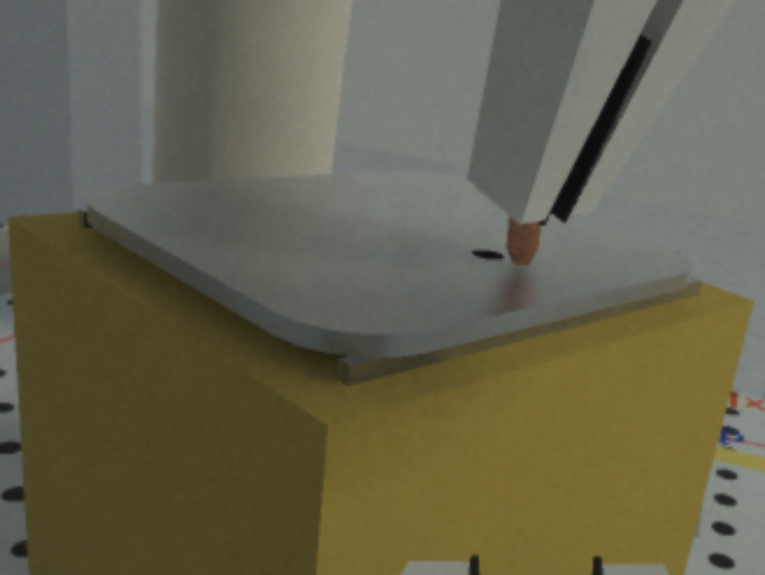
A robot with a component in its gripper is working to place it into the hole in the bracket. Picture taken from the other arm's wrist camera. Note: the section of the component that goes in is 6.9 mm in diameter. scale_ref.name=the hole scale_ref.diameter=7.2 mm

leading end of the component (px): [520, 263]
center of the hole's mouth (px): [488, 254]
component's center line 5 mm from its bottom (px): [523, 240]
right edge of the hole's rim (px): [504, 257]
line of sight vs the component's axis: 75°
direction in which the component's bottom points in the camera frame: [-0.10, 0.93, 0.35]
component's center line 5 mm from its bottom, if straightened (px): [524, 240]
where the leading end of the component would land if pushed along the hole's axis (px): [520, 267]
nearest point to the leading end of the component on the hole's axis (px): [488, 250]

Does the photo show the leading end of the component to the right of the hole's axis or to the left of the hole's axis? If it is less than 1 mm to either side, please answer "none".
right

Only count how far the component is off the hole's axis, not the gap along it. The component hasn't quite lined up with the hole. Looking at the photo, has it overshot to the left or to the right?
It has overshot to the right.

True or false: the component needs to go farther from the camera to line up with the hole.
True
